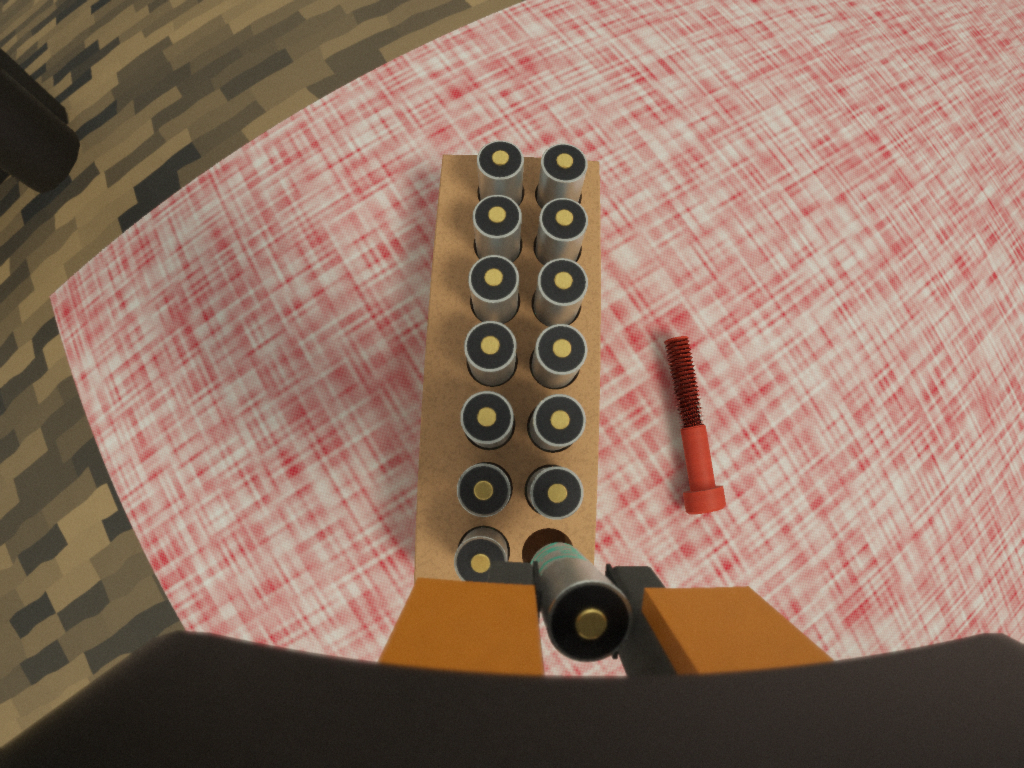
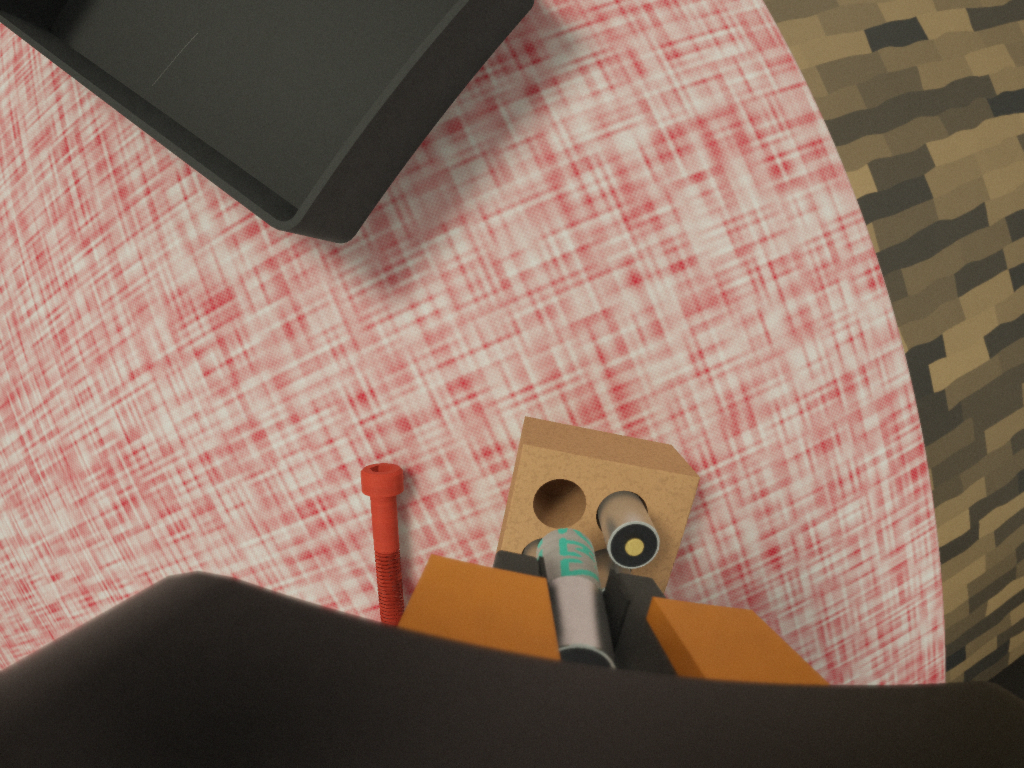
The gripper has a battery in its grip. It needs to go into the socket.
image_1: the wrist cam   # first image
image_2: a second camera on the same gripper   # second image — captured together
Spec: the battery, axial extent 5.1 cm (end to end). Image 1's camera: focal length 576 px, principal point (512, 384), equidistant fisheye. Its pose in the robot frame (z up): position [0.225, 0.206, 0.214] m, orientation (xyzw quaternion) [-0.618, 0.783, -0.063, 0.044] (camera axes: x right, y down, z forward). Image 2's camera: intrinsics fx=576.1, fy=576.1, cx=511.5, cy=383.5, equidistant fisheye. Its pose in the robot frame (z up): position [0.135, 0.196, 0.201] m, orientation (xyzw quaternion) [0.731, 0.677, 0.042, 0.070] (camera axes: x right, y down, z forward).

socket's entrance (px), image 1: (548, 554)
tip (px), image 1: (557, 570)
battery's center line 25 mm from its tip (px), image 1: (570, 591)
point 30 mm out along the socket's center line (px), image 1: (556, 570)
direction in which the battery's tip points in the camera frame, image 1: [-0.03, 0.15, 0.99]
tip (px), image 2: (565, 554)
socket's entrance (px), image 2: (559, 504)
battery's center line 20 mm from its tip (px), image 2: (568, 593)
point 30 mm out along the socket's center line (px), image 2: (564, 546)
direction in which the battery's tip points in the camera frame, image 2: [0.05, -0.15, 0.99]
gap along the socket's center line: 33 mm
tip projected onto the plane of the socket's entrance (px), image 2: (559, 505)
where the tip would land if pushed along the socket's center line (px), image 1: (548, 552)
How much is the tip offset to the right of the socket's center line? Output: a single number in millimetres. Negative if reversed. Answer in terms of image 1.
0
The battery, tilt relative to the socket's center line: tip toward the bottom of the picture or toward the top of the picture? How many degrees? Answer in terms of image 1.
0°
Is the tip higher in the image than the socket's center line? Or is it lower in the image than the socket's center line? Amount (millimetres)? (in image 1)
1 mm higher
